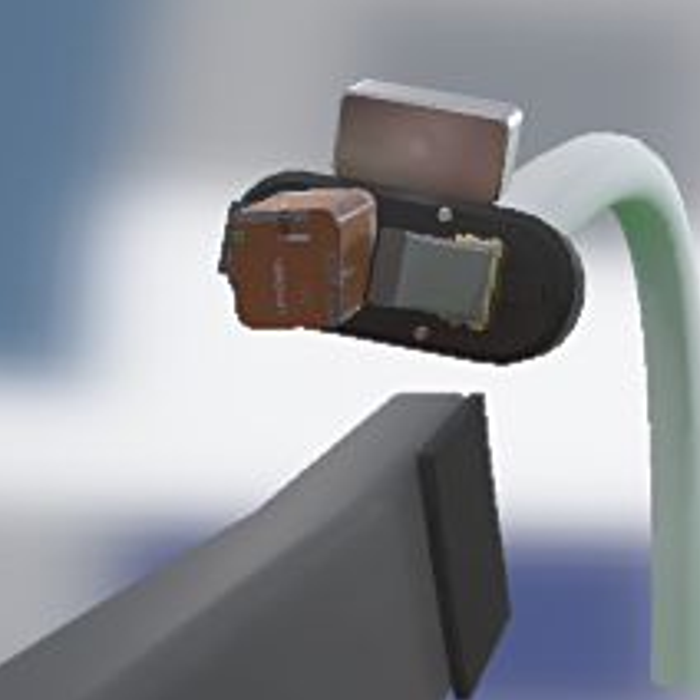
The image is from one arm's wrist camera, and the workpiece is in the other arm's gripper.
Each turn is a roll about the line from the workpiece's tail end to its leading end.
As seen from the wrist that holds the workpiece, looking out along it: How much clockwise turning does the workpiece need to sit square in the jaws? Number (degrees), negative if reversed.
-11
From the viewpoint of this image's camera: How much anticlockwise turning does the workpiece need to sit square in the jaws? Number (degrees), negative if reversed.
-11
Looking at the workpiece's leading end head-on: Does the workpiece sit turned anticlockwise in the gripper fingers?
Yes
